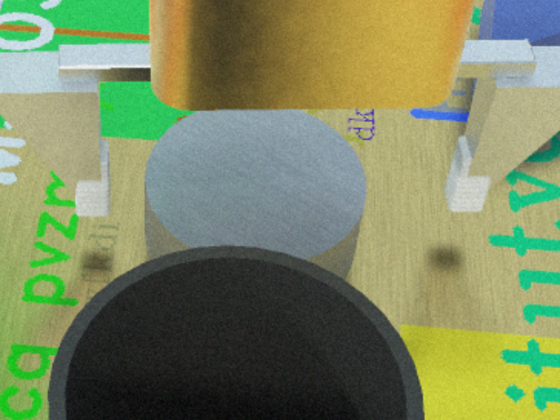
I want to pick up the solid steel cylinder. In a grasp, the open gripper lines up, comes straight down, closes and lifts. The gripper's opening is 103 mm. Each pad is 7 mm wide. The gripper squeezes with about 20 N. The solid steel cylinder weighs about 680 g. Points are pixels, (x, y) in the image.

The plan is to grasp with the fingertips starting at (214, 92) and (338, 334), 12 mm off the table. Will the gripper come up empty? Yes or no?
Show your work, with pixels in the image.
Way in: clear.
The fingers overlap it by 14 mm from their tips.
Width at the pads: 65 mm
Once gripped, the pads press on it about 5° from head-on.
Weight: about 680 g
Center of mass: (252, 206), 7 mm horizontally from the middle of where it's gripped
The pads can hold that.
Answer: No
